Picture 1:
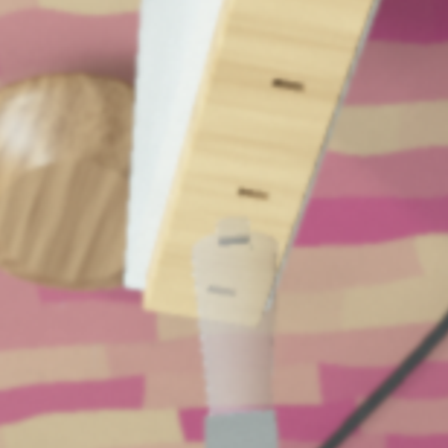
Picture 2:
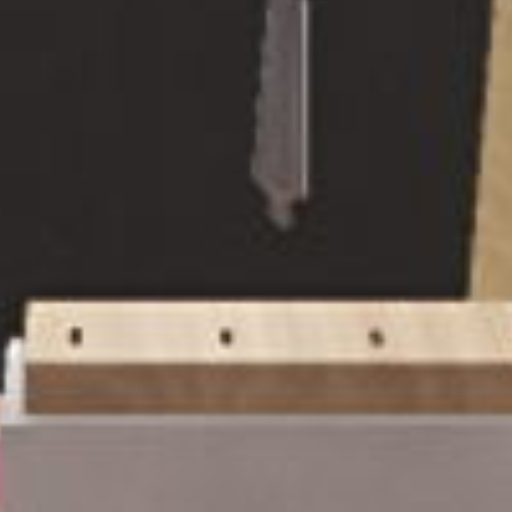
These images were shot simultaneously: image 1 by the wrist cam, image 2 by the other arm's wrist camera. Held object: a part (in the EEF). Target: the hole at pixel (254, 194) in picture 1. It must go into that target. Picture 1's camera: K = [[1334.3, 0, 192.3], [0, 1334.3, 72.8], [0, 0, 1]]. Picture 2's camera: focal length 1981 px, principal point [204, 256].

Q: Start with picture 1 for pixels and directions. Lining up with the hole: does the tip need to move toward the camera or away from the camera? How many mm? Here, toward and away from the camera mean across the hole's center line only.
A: 7.8 mm away
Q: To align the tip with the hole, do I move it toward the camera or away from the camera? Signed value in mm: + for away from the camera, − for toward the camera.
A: 7.8
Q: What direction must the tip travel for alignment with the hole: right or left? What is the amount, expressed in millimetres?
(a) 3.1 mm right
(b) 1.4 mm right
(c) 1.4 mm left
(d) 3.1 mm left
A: a
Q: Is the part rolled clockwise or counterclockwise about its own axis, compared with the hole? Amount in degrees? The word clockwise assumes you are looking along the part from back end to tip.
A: Hard to tell from this view: probably between 10° counterclockwise and 40° counterclockwise. I'd look again from closer, or from another side.
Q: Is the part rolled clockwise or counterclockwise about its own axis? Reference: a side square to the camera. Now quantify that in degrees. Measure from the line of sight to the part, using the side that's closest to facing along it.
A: Can't tell exactly from this view: probably between 16° clockwise and 14° counterclockwise. A closer look or another angle would help.
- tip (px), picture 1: [233, 219]
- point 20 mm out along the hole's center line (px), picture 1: [259, 290]
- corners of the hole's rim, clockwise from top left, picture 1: [239, 187], [271, 193], [269, 200], [236, 195]
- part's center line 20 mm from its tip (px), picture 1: [237, 328]
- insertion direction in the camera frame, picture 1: [0.00, -0.57, 0.82]
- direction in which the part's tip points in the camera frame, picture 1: [0.00, -0.57, 0.82]
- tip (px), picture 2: [278, 222]
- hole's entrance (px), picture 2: [226, 337]
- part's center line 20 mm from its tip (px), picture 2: [284, 79]
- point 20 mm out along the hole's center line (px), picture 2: [230, 197]
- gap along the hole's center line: 14.3 mm
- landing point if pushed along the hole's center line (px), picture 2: [274, 320]
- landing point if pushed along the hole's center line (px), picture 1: [230, 152]
